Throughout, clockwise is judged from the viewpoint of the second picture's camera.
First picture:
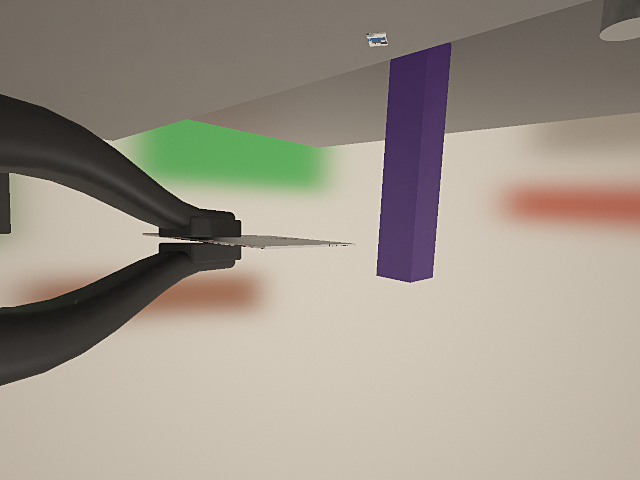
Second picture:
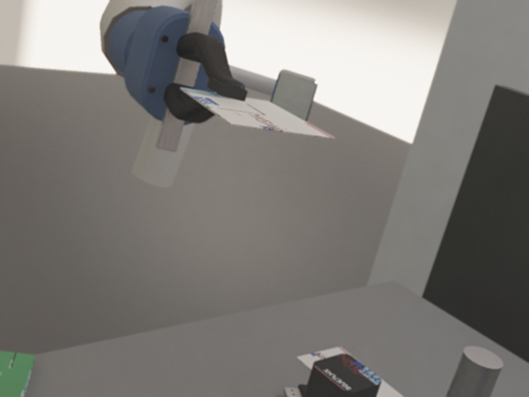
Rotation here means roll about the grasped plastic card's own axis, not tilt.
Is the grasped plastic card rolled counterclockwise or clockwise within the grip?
counterclockwise
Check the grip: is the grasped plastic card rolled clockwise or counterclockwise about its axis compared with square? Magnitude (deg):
counterclockwise, 5 degrees
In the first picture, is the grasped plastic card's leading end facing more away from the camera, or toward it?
away
